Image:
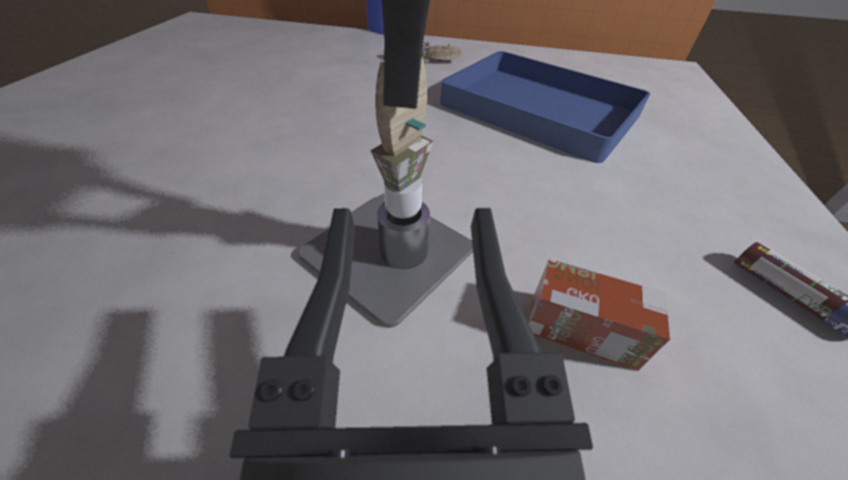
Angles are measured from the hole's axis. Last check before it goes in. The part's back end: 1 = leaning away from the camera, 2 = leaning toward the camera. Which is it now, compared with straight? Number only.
2
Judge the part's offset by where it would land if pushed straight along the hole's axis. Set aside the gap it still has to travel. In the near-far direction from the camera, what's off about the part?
It's too far from the camera.
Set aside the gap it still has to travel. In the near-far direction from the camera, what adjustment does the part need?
Move it nearer the camera.
